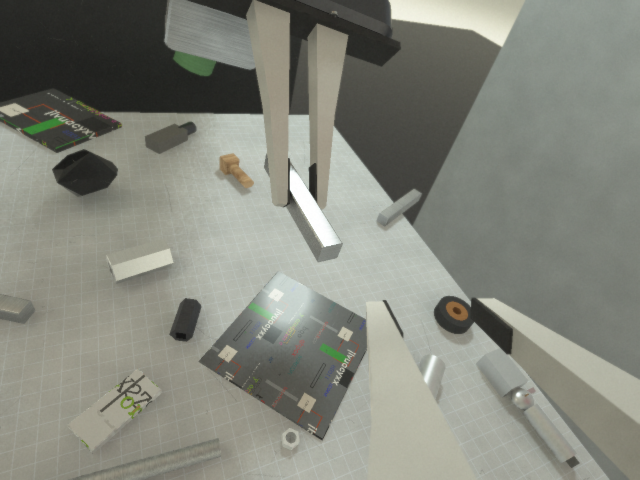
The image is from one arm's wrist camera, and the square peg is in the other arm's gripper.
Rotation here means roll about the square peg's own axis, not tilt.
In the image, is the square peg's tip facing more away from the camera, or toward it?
toward
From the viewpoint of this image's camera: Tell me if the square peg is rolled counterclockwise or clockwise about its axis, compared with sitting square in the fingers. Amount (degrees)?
counterclockwise, 10°
